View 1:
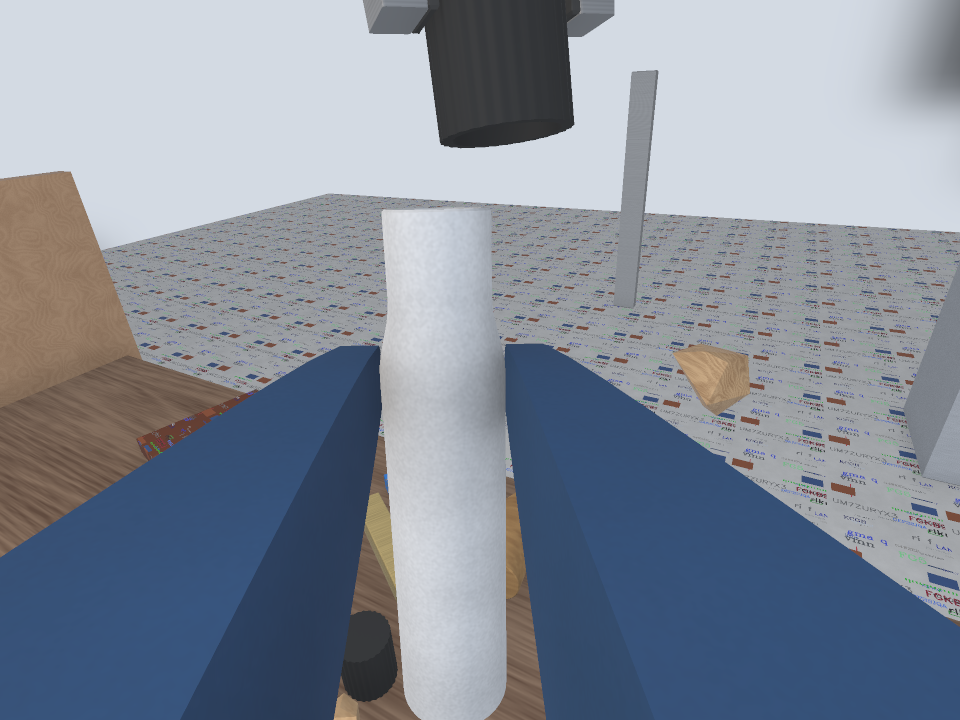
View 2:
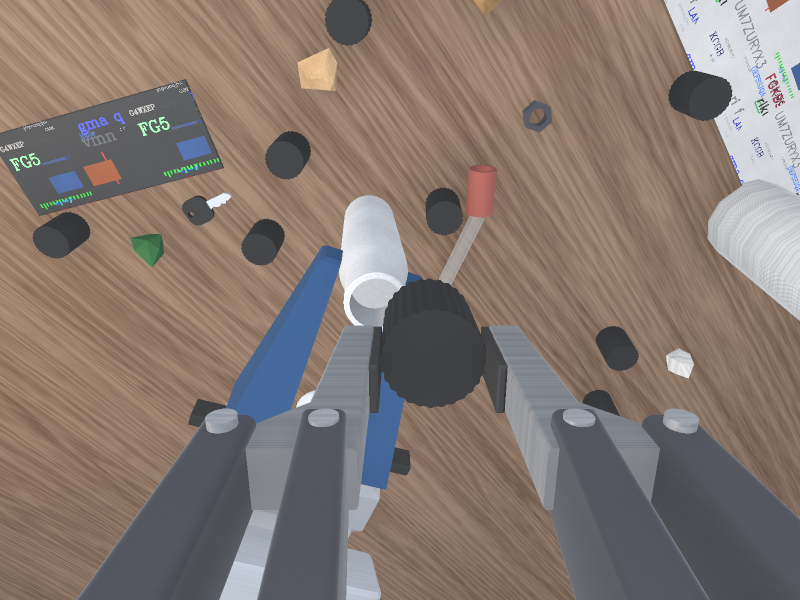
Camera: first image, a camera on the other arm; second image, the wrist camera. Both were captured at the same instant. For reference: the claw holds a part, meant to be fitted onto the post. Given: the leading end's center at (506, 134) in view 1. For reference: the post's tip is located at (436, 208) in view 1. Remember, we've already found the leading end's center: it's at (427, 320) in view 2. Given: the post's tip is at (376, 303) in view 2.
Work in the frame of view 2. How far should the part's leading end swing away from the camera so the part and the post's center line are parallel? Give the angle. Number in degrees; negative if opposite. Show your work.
Leading end at (427, 320)
20 mm back along its center line: (431, 348)
If it were straight, that would be at (437, 355)
The difference has a component of 7.6 px towards the camera
At about 3.68 px/mm, that's 7.6 / 3.68 = 2.1 mm
Its back end leans asin(2.1 / 20) = 6° that way, so its leading end points away from the camera
Answer: -6

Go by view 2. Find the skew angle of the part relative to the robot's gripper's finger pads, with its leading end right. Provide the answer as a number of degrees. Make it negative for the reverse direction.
0

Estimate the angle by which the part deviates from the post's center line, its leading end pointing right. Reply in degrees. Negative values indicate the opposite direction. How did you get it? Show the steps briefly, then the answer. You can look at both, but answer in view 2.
Leading end at (427, 320)
20 mm back along its center line: (431, 348)
If it were straight, that would be at (437, 355)
The difference has a component of 4.9 px left
At about 4.18 px/mm, that's 4.9 / 4.18 = 1.2 mm
Its back end leans asin(1.2 / 20) = 3° that way, so its leading end points right
Answer: 3

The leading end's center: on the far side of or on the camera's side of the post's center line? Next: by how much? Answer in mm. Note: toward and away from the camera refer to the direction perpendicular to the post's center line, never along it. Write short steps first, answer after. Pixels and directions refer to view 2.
View 2: leading end at (427, 320), post at (376, 303)
View 1: leading end at (506, 134), post at (436, 208)
Let g be the gap along the axis, d the offset away from view 2's camera, and s the offset to the right in view 2
s ≈ 13.4 mm
In view 2 it looks 5.9 mm out along the axis: 0.38 g + 0.92 d - 0.11 s = 5.9
In view 1 it looks 12.4 mm out along the axis: 1.0 g - 0.01 d + 0.01 s = 12.4
Solving: g = 12.3 mm, d = 2.9 mm
Answer: 2.9 mm to the far side

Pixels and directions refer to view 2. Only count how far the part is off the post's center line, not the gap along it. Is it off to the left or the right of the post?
right
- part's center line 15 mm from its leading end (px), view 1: (496, 42)
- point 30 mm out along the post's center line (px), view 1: (428, 13)
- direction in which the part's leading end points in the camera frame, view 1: [0.12, 0.96, 0.24]
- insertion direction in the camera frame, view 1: [0.02, 0.96, 0.29]
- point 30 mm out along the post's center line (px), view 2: (380, 351)
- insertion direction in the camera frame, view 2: [-0.08, -0.38, 0.92]
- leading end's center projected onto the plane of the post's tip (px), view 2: (422, 303)
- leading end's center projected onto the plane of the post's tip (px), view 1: (506, 206)

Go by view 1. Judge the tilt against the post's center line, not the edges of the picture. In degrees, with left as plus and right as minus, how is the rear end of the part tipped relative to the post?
+6°

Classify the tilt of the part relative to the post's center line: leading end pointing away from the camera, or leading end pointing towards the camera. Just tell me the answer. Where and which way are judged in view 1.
towards
